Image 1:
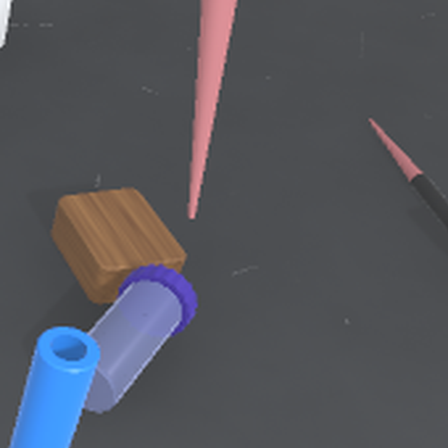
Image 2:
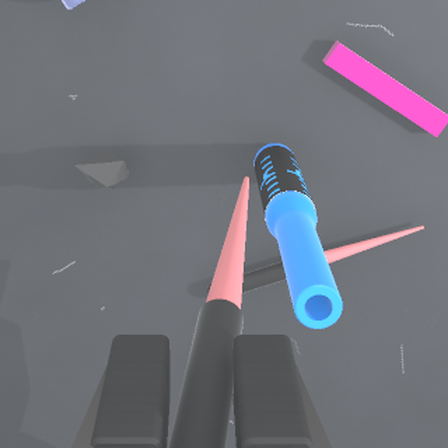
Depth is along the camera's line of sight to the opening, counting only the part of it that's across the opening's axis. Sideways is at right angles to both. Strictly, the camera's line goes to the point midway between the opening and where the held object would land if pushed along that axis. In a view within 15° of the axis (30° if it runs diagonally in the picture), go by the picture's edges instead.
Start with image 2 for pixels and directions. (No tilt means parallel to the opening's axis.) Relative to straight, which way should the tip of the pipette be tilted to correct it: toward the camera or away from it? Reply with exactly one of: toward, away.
away

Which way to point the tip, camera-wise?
Away from the camera.

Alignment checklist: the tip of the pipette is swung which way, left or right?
right

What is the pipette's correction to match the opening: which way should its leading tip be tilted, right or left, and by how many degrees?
Left, 9 degrees

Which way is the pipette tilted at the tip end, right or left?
Right

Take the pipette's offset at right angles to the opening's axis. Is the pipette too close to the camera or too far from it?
Too close

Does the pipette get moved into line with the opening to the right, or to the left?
right

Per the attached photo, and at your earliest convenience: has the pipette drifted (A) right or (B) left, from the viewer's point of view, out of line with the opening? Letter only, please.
B
